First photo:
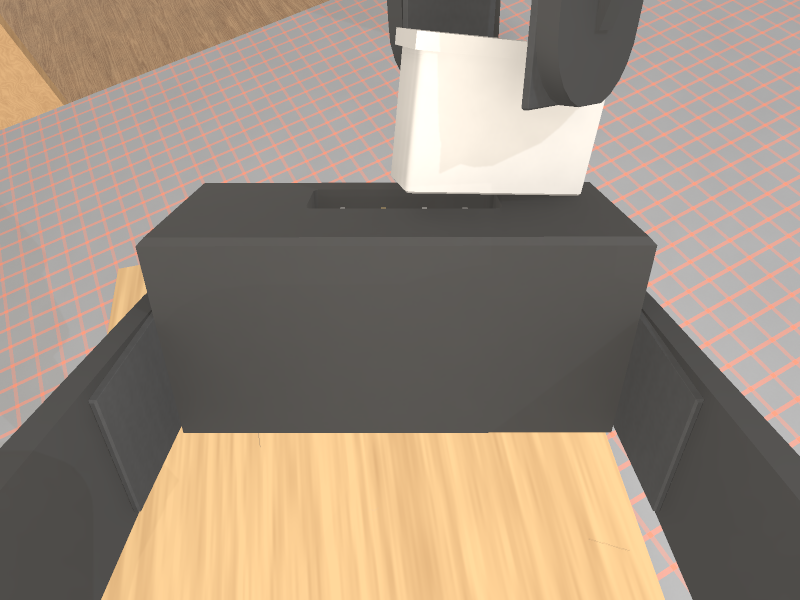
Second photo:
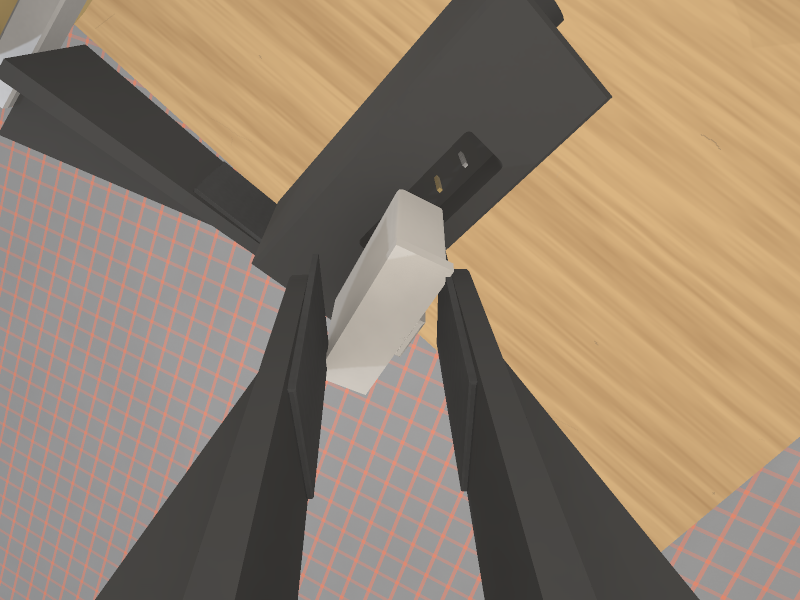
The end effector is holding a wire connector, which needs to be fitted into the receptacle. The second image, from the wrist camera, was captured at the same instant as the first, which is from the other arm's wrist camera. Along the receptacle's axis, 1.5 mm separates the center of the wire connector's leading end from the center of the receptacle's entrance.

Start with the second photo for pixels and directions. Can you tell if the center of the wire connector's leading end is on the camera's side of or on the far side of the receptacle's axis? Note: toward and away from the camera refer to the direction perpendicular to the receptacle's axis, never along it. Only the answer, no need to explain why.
far side

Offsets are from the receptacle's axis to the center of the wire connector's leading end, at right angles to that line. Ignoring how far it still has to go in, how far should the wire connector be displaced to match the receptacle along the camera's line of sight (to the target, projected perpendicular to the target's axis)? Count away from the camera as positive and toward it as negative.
-9 mm

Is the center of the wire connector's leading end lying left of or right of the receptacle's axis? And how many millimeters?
left, 8 mm

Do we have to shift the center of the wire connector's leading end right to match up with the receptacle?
yes

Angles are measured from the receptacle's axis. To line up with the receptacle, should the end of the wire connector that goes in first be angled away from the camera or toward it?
away

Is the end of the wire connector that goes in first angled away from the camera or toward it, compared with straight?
toward

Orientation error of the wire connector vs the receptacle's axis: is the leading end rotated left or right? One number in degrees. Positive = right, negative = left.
+3.6

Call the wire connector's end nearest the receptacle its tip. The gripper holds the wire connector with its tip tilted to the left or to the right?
The tip is tilted to the right.

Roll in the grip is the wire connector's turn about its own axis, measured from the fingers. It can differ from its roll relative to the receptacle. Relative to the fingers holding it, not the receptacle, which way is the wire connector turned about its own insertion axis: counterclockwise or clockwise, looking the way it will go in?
Clockwise

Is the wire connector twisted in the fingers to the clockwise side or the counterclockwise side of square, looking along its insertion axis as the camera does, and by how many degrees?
the clockwise side, 28.3 degrees

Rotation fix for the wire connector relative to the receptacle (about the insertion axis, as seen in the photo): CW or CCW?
CW

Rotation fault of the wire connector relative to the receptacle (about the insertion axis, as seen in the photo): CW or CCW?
CCW
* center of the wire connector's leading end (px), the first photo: (486, 186)
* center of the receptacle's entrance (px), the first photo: (403, 198)
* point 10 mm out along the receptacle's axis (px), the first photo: (404, 127)
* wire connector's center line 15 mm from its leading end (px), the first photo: (505, 75)
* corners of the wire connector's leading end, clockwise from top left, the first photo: (389, 176), (552, 179), (582, 196), (405, 193)
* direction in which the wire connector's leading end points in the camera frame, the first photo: [-0.10, 0.88, 0.46]
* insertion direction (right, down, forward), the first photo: [0.00, 0.88, 0.48]
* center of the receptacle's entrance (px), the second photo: (428, 205)
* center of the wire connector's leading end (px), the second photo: (385, 258)
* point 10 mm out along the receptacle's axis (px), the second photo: (432, 230)
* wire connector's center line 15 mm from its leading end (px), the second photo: (380, 310)
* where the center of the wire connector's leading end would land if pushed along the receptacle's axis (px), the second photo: (385, 254)
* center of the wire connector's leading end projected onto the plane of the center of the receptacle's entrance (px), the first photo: (485, 196)
